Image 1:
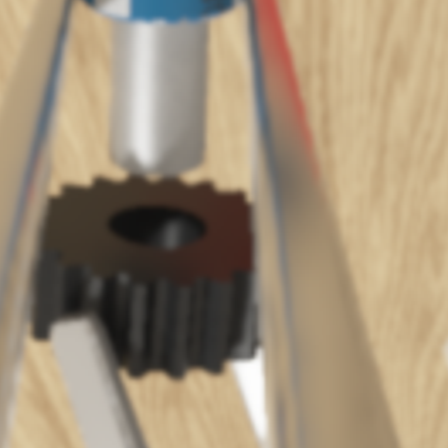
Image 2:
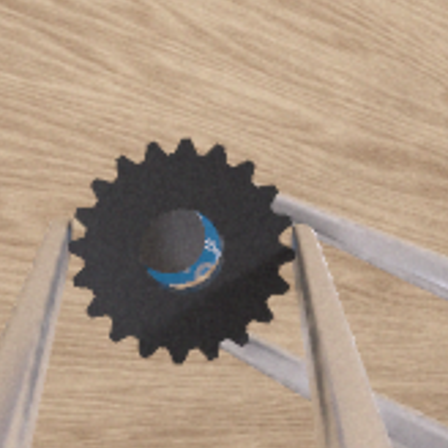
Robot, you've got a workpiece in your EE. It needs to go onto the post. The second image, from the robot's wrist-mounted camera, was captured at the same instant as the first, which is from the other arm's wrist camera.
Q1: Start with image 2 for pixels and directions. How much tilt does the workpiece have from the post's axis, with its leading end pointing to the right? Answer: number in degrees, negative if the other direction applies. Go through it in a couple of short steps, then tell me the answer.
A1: Leading end at [180, 248]
10 mm back along its center line: [182, 251]
If it were straight, that would be at [180, 253]
The difference has a component of 1.8 px to the right
At about 7.66 px/mm, that's 1.8 / 7.66 = 0.2 mm
Its tail end leans asin(0.2 / 10) = 1° that way, so its leading end points to the left
=> -1
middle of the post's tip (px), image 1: [157, 156]
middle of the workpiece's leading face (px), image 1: [157, 225]
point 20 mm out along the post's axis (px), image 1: [153, 317]
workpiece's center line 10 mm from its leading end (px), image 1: [152, 306]
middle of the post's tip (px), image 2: [168, 237]
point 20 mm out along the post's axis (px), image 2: [167, 246]
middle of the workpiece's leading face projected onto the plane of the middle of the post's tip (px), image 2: [180, 244]
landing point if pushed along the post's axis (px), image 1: [159, 164]

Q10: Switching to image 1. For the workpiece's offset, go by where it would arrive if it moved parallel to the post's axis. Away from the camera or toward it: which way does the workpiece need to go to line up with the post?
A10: away
